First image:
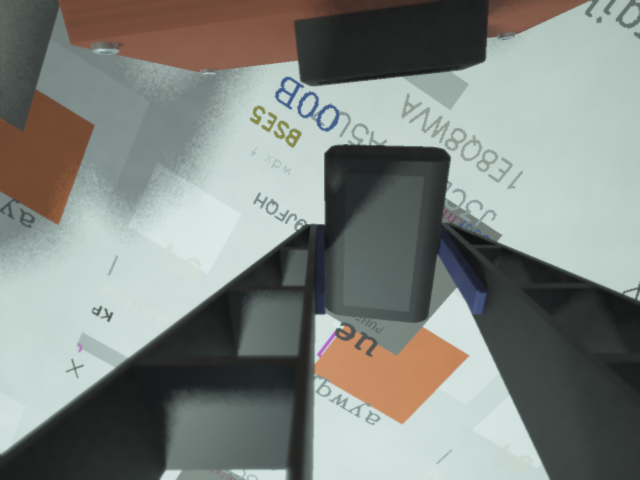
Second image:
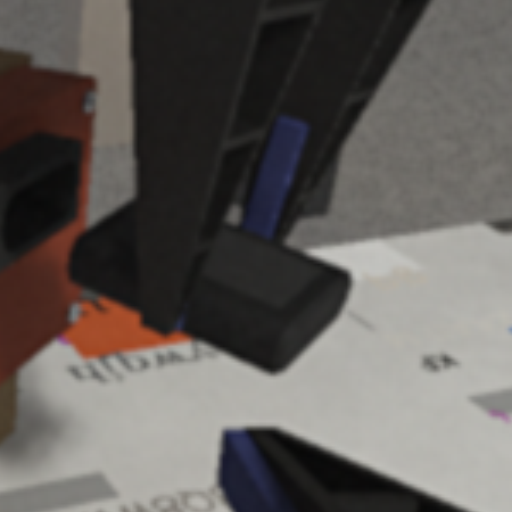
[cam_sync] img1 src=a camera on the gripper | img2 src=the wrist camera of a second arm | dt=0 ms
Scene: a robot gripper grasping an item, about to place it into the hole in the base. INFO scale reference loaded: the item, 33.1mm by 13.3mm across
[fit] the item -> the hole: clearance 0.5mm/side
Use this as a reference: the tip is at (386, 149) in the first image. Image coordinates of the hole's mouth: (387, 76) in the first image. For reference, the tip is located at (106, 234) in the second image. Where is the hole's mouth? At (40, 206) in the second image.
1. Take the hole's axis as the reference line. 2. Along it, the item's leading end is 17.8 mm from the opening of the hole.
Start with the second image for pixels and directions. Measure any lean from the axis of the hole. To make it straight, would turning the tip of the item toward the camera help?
Yes
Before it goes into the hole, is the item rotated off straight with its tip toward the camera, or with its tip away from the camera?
It's rotated with its tip away from the camera.
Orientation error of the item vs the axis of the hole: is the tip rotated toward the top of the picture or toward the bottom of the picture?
up
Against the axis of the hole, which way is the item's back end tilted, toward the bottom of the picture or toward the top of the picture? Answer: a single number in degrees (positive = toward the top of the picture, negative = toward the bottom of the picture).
-8
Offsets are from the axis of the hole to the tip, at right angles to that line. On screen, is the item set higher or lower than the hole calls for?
lower
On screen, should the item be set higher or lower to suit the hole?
higher
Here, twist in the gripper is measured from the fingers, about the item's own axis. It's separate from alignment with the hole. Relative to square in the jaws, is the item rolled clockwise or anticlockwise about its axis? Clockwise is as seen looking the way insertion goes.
anticlockwise
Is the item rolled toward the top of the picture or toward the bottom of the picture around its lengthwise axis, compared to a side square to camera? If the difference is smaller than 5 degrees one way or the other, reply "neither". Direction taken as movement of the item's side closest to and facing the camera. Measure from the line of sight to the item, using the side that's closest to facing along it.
down
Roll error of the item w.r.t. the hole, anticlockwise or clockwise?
anticlockwise
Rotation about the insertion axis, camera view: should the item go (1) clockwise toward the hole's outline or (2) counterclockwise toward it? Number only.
1
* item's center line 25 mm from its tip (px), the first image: (380, 234)
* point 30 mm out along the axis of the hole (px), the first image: (391, 196)
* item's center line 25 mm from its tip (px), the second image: (203, 275)
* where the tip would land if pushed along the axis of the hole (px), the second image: (38, 217)
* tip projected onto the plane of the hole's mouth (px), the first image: (383, 77)
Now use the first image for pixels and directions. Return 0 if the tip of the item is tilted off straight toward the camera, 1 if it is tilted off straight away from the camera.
0
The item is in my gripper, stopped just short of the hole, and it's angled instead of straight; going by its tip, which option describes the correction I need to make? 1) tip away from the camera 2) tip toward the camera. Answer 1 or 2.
1
